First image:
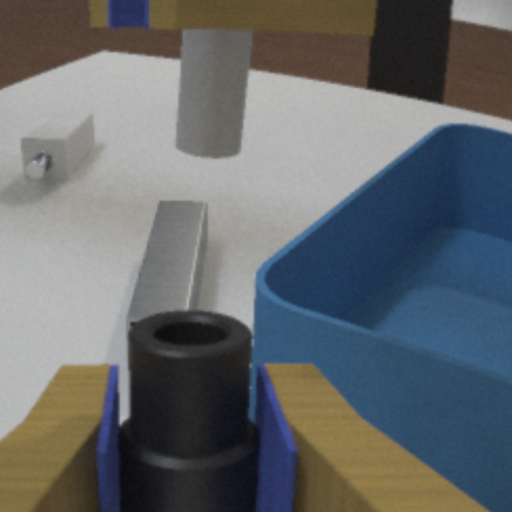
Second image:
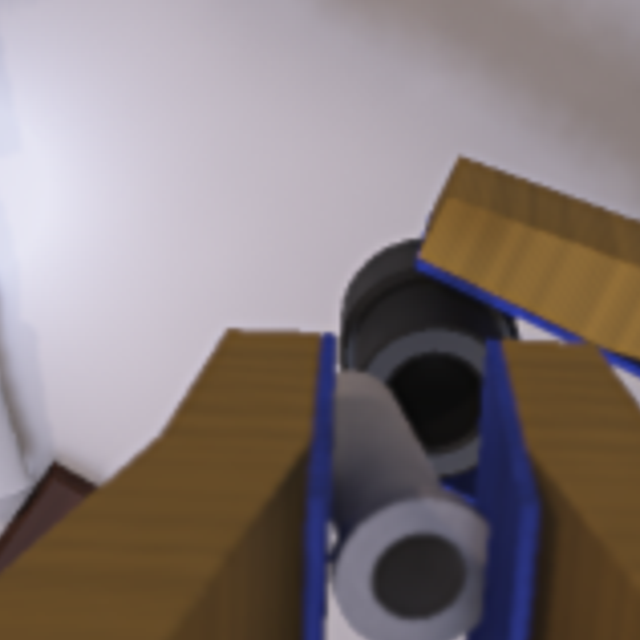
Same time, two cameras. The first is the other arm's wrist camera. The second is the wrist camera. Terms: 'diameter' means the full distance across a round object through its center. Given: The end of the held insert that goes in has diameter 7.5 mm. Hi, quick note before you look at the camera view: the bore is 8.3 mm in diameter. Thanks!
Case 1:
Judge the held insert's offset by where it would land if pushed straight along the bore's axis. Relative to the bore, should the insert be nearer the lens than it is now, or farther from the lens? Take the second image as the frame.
Farther
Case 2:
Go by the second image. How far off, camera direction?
6 mm too close to the camera.
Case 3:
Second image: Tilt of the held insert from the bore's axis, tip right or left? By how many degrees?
Left, 10 degrees
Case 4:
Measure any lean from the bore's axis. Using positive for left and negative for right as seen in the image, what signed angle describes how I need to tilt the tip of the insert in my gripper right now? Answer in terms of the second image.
-10°
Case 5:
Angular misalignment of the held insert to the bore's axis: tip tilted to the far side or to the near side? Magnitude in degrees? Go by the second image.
Near side, 1 degree
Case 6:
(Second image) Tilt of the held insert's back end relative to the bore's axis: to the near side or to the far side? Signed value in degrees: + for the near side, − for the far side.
-1
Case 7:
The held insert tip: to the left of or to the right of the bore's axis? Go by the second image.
Left
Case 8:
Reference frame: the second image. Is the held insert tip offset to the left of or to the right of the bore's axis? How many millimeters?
Left, 7 mm
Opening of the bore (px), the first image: (190, 330)
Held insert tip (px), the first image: (208, 147)
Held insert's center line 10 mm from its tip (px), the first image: (215, 64)
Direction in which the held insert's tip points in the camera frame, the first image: [-0.05, 0.79, 0.61]
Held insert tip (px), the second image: (347, 419)
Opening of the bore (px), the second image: (435, 403)
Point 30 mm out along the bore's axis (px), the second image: (450, 557)
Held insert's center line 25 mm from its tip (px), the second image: (417, 573)
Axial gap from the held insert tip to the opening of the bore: 19 mm
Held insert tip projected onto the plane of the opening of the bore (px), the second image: (350, 337)
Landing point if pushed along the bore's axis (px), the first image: (206, 303)
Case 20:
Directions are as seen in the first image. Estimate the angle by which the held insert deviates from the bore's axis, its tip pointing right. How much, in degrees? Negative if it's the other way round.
-4
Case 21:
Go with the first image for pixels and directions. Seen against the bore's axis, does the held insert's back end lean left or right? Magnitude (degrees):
Right, 4 degrees
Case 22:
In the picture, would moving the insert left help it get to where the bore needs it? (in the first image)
Yes
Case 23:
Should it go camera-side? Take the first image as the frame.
Yes.
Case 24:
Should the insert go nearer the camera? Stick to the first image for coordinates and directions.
Yes
